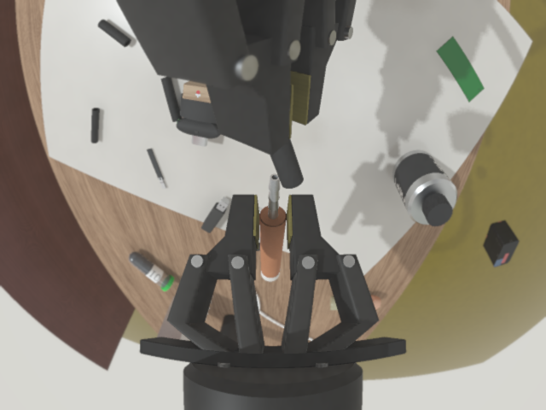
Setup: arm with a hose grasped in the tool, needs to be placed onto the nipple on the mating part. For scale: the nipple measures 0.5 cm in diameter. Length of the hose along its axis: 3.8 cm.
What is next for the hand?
Tilt the hose's back end 22 degrees to the right and 14 degrees toward the viewer, pivoting on its leading end. Move the hose 7.1 mm to the left and 3.7 mm away from the viewer. Then guide it straight on.
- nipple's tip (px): (274, 177)
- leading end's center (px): (292, 182)
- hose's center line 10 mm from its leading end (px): (284, 159)
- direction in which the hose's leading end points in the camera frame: [0.33, 0.76, 0.56]
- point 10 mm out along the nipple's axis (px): (275, 158)
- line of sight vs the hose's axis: 59 degrees
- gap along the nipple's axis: 1.9 mm
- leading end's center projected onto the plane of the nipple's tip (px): (292, 185)
